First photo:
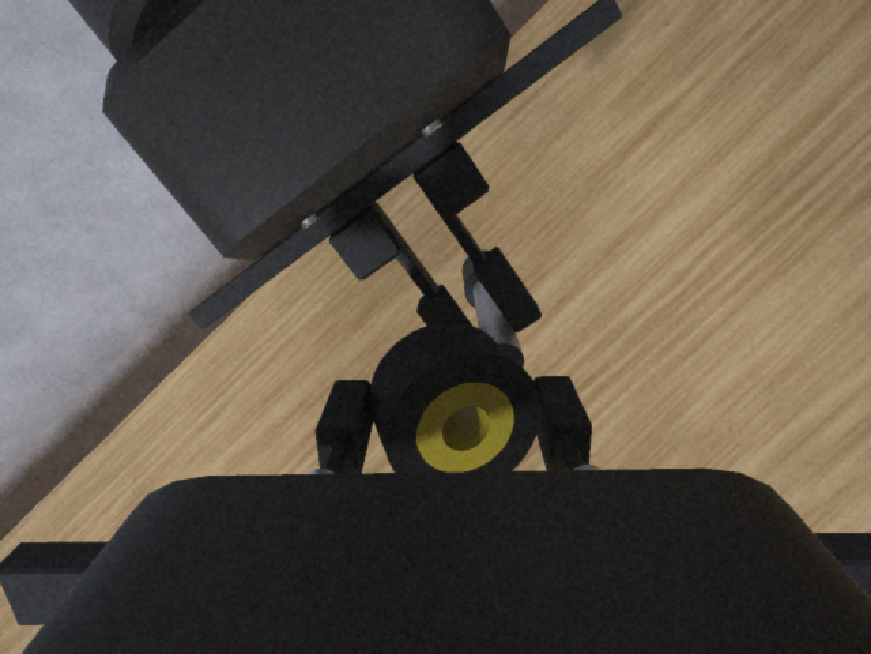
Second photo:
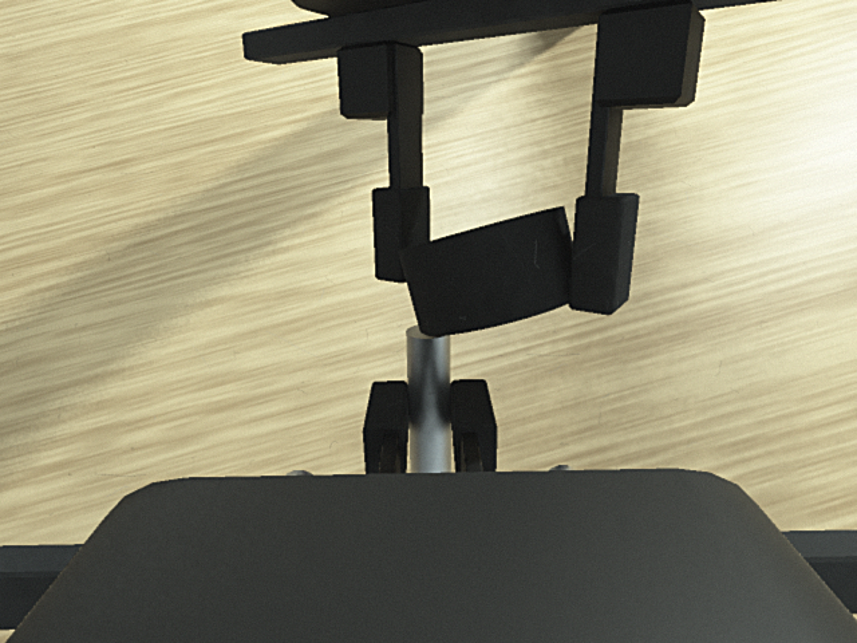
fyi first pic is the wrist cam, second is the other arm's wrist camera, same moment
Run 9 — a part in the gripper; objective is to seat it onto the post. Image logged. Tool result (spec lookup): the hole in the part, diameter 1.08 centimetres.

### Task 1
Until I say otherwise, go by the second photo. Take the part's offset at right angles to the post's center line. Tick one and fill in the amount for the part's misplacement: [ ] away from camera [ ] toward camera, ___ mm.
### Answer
Toward camera, 4 mm

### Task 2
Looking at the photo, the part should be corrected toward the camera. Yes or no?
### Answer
No

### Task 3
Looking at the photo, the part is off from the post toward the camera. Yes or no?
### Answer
Yes

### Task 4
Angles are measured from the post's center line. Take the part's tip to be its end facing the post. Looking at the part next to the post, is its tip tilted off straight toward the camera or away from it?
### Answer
Its tip is tilted off toward the camera.

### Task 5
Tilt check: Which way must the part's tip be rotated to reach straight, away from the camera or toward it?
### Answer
The tip must be rotated 11° away from the camera.

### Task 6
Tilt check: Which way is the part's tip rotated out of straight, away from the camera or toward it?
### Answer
The tip is rotated 11° toward the camera.

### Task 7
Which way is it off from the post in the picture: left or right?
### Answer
Right

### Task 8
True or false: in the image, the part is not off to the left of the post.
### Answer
True

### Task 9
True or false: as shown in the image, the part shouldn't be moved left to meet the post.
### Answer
False

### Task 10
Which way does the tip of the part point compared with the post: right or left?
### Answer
Right

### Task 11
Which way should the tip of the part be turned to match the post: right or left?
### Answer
Left
